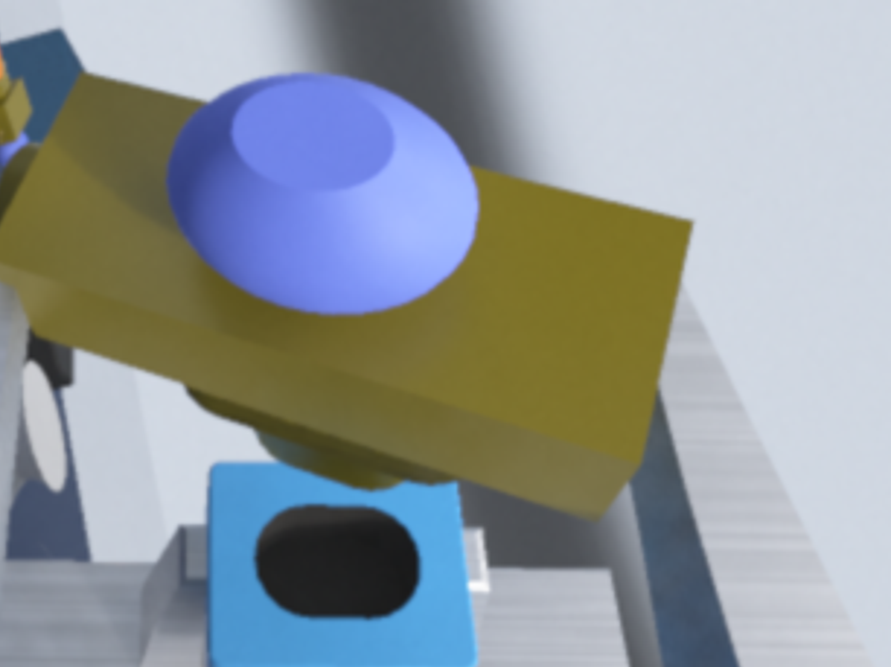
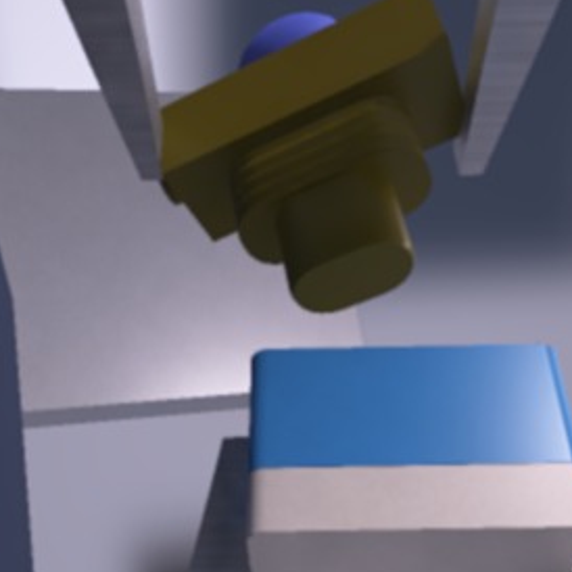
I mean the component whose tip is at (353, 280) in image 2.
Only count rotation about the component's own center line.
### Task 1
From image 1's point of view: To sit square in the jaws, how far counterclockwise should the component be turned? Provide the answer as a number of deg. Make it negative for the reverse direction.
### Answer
21
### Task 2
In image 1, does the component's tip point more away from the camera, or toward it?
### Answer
away
